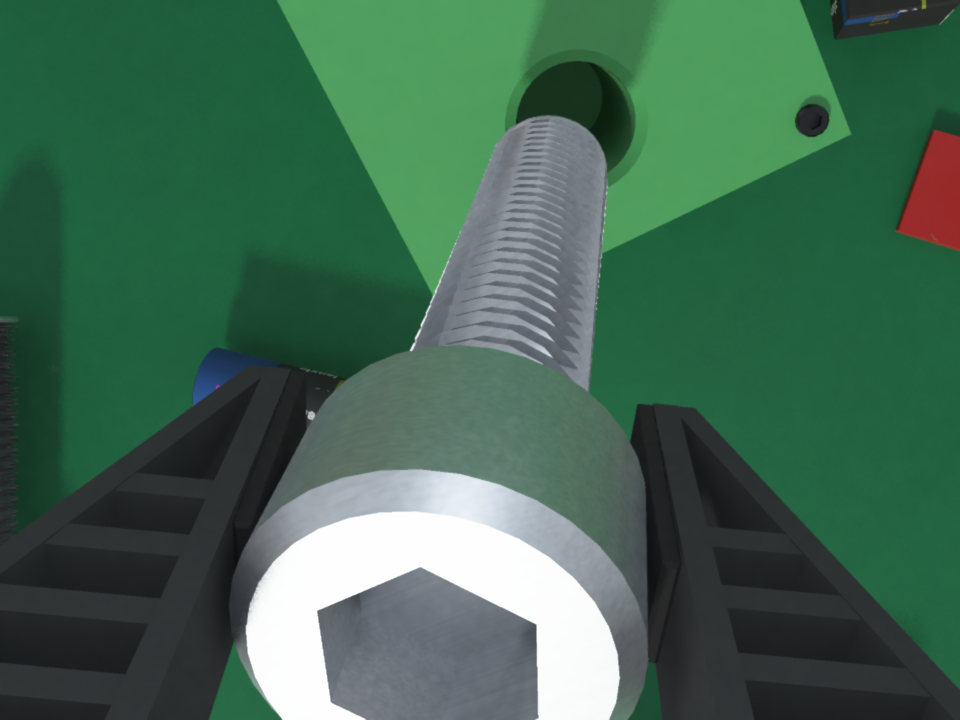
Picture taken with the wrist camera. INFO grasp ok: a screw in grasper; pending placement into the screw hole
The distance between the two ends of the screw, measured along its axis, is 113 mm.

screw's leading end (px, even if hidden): (549, 171)
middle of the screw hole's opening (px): (576, 124)
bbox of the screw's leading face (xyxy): [495, 118, 603, 222]
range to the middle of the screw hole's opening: 18.9 cm
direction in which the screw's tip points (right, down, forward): [0.13, -0.47, 0.87]

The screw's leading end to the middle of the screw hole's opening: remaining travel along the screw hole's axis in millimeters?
Hard to tell from nearly end-on: probably 10 to 30 mm. A side view would help.
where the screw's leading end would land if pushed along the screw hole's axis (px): (545, 160)
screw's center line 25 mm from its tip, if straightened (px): (557, 195)

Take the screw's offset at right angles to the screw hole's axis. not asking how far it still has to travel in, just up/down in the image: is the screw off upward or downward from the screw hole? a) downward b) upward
a

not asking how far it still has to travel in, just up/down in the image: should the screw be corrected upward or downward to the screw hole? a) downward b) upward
b

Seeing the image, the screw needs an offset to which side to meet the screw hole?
The right

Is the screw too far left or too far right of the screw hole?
left

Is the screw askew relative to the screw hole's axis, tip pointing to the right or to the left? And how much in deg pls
7 deg right

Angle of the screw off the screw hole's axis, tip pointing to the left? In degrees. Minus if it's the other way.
-7

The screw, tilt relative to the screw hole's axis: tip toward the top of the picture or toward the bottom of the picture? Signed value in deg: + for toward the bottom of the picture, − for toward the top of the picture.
-10

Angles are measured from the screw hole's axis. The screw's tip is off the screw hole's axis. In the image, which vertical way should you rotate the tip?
Down
